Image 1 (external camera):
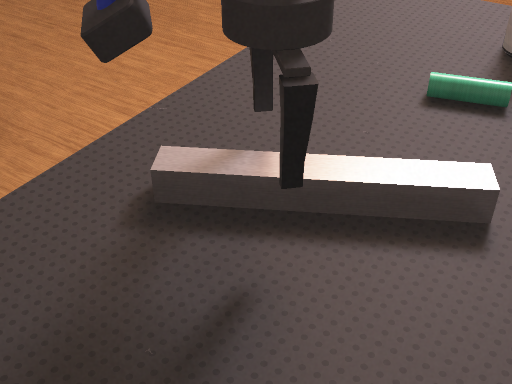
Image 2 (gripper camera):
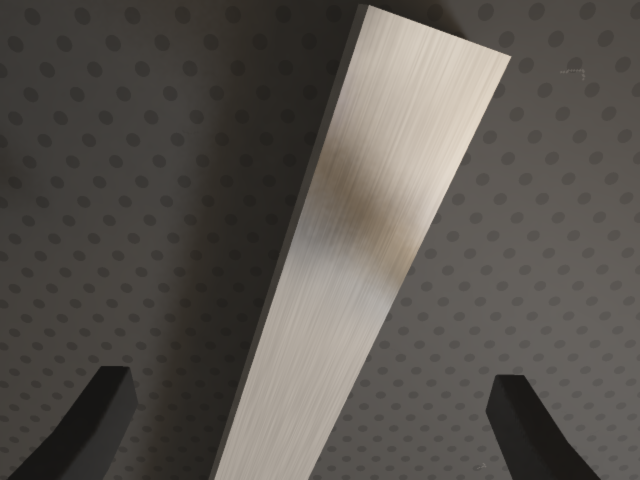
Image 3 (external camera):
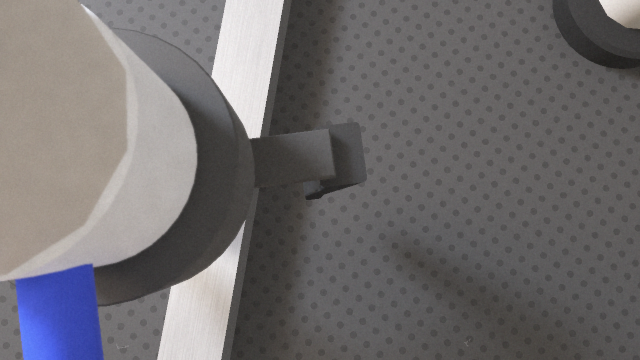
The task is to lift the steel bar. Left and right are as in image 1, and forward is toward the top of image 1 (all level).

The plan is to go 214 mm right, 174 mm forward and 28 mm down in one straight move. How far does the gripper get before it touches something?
All the way
